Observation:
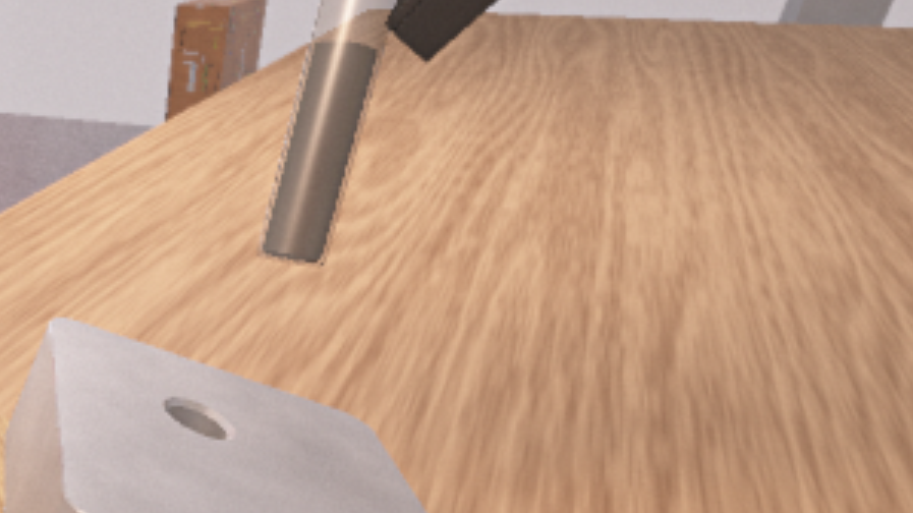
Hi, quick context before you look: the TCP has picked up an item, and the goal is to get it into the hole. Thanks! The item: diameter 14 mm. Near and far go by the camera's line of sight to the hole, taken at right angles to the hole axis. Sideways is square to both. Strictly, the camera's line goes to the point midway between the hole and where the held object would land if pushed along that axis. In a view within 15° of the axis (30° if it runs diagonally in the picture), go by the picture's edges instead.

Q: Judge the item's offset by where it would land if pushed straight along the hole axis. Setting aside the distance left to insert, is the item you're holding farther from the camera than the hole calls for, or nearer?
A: Nearer
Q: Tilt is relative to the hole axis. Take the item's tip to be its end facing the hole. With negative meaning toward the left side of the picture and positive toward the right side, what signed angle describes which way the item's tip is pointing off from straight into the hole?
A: +14°
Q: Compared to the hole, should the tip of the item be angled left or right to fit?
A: Left.
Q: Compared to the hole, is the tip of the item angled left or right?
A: Right.
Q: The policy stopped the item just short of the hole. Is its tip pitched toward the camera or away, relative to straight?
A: Its tip is pitched toward the camera.
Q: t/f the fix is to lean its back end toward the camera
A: true
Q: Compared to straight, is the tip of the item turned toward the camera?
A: Yes
